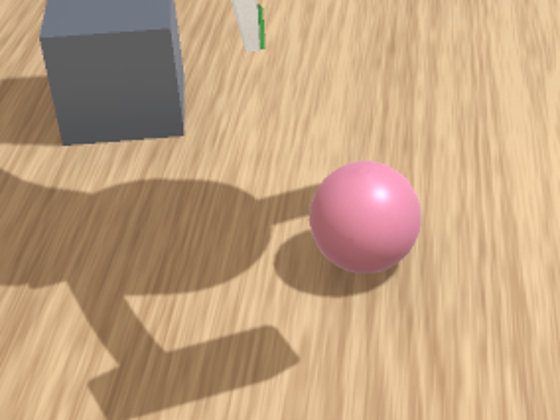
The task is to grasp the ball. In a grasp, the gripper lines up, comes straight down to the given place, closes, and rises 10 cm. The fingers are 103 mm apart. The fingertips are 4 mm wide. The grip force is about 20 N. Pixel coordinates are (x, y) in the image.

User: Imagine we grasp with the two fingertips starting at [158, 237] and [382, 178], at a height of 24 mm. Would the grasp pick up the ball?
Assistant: No
